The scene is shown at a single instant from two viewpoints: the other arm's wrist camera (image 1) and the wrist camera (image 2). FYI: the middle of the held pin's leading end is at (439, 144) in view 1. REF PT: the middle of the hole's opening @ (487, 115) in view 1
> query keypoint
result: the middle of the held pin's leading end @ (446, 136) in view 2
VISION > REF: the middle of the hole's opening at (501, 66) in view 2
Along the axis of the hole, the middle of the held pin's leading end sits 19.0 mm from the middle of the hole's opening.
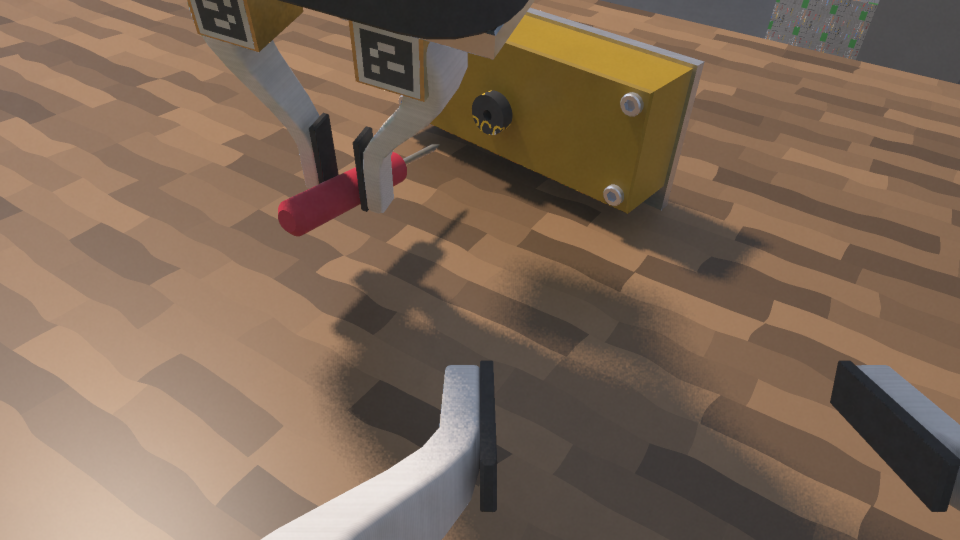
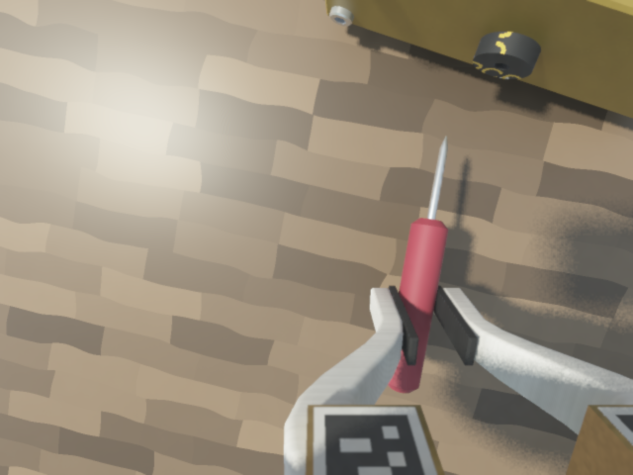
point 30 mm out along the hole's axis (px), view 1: (427, 144)
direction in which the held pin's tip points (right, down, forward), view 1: [0.50, -0.42, 0.76]
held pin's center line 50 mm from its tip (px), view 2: (414, 310)
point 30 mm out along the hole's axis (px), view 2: (455, 179)
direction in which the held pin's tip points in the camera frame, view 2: [0.17, -0.98, -0.02]
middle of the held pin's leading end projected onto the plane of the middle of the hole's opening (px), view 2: (472, 68)
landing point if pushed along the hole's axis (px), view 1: (475, 127)
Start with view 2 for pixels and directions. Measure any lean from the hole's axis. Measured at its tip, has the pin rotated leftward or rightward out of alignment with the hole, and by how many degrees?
Leftward, 11°
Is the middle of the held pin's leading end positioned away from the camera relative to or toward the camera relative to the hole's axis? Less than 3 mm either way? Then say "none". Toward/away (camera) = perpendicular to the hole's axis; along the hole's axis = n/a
away
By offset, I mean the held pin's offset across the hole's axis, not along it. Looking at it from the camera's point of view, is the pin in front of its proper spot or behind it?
behind
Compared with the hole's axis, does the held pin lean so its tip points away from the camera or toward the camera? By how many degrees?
away, 5°
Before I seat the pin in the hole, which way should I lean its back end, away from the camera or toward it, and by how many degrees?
Away from the camera, by 5 degrees.
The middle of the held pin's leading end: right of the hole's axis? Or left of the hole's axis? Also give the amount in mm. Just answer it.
left, 6.6 mm
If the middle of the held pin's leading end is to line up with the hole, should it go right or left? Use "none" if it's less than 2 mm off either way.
right
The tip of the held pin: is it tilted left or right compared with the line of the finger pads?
right
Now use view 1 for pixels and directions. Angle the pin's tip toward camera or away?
toward
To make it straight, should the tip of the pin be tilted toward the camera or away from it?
The tip should be tilted 12° toward the camera.
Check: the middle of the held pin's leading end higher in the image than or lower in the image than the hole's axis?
lower
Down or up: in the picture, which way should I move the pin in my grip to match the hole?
up
